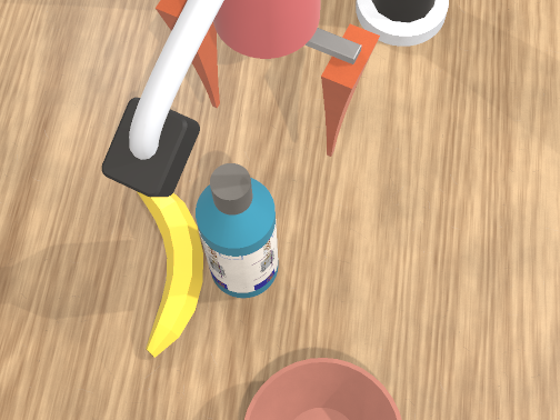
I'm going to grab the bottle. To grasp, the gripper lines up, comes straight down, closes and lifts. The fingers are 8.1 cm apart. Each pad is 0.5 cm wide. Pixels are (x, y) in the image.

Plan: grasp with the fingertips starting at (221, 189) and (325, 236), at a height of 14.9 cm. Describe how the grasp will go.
A finger hits the bottle on the way in.
